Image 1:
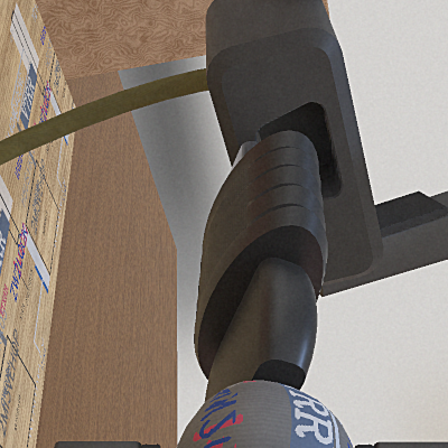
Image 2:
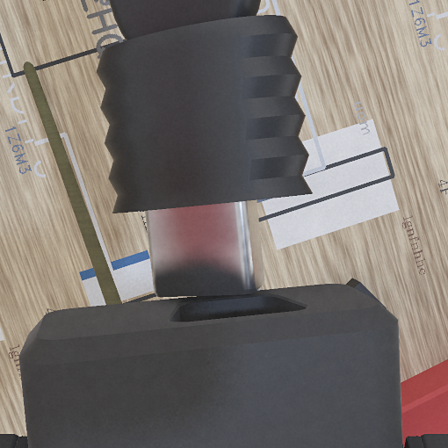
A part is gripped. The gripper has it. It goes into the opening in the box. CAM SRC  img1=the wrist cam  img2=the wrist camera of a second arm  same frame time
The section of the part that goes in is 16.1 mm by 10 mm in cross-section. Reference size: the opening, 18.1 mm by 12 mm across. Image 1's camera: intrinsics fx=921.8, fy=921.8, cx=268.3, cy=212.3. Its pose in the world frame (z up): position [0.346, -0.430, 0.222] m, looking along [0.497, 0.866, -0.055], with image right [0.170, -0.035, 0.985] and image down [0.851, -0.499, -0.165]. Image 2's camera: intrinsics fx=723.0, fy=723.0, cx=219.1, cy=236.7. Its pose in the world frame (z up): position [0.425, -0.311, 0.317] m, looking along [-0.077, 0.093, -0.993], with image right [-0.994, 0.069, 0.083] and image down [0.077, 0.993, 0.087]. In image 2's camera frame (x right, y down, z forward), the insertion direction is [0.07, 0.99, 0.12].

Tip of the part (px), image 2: [216, 290]
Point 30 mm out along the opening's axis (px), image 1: [318, 252]
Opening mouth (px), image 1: [298, 157]
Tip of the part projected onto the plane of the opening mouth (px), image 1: [258, 174]

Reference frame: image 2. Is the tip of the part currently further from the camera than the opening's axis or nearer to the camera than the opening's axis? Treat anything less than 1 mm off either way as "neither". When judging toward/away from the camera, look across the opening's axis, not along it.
Further

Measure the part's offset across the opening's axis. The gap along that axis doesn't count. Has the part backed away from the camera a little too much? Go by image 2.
Yes
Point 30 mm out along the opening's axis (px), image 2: [218, 82]

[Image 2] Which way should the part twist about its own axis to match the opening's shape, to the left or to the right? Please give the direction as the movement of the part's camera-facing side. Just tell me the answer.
Right

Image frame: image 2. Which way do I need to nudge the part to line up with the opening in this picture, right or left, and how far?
Right, 2.3 mm

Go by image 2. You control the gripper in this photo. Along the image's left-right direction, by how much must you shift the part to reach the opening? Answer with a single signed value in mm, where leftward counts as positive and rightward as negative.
-2.3 mm
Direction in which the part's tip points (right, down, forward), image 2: [0.10, 0.99, 0.06]
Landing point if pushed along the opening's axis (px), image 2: [216, 297]
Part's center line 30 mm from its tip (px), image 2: [194, 82]
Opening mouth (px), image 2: [233, 306]
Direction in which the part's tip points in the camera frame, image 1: [-0.01, -0.53, 0.85]

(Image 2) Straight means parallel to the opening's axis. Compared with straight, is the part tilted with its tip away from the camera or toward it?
It's tilted with its tip toward the camera.
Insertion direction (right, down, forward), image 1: [-0.06, -0.49, 0.87]
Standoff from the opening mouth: 1.0 mm
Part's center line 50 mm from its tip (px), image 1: [258, 382]
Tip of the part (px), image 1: [259, 176]

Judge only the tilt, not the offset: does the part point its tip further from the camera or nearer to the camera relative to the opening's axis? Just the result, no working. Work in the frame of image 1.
Nearer
